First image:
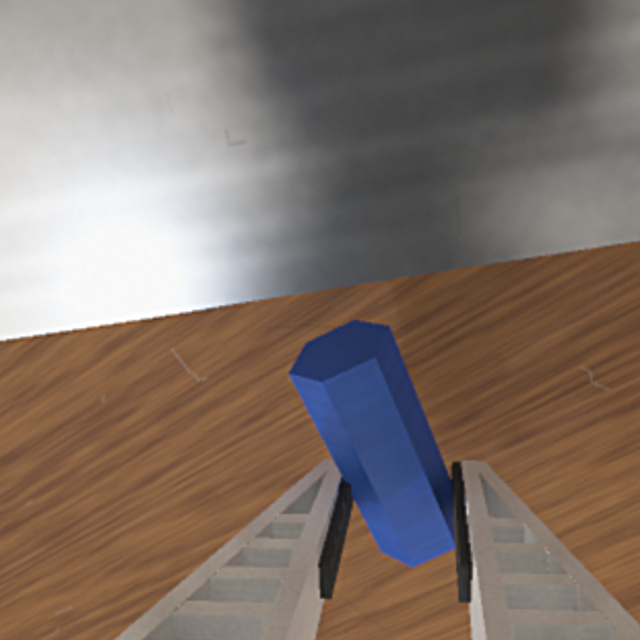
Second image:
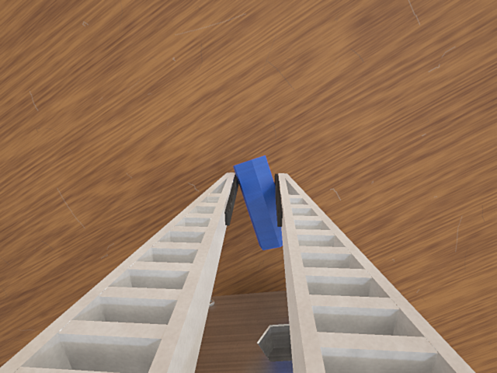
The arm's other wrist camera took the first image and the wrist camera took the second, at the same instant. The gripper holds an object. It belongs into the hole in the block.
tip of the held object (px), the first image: (338, 349)
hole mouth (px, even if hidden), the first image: (268, 180)
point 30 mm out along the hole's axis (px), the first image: (327, 443)
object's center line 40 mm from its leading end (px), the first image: (419, 526)
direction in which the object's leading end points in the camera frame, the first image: [-0.35, -0.72, -0.60]
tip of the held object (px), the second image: (275, 242)
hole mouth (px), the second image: (282, 341)
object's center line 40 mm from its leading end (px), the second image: (249, 164)
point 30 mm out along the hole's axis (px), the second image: (273, 277)
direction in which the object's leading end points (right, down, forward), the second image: [0.31, 0.95, 0.07]
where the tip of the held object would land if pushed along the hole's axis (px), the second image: (282, 293)
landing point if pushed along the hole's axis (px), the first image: (297, 148)
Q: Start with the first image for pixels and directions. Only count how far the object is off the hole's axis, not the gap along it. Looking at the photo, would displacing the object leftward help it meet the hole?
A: Yes
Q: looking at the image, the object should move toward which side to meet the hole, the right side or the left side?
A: the left side
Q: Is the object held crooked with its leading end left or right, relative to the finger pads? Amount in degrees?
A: left, 19°
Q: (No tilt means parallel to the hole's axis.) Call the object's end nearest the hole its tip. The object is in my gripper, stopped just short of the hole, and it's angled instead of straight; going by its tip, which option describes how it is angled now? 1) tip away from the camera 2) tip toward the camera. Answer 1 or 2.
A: 2
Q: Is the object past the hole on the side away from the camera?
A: Yes
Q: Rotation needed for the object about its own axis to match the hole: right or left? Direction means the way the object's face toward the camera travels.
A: left
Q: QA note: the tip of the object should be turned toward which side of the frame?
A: Right
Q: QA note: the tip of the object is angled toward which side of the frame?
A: Left
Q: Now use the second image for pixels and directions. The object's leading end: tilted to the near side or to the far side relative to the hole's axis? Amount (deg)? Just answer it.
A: near side, 10°
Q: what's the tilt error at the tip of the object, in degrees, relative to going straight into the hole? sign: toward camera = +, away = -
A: +10°
